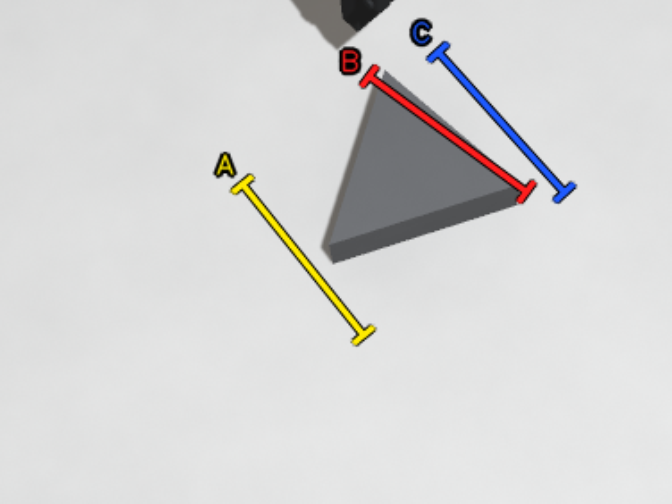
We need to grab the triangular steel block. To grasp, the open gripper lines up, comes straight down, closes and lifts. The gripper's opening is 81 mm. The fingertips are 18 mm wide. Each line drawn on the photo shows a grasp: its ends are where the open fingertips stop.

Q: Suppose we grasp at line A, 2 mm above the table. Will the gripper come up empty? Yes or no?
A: Yes
